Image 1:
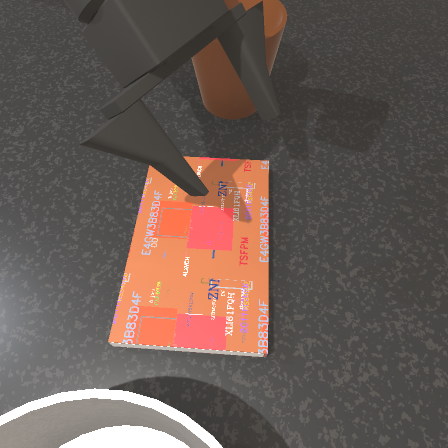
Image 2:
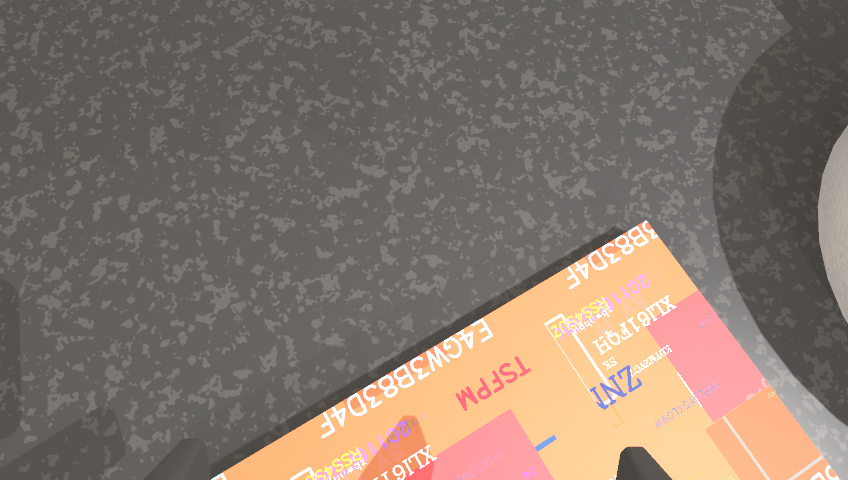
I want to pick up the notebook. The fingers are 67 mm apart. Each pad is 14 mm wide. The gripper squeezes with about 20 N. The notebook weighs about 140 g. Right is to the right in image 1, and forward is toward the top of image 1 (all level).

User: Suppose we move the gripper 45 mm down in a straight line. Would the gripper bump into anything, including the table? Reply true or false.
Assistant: false
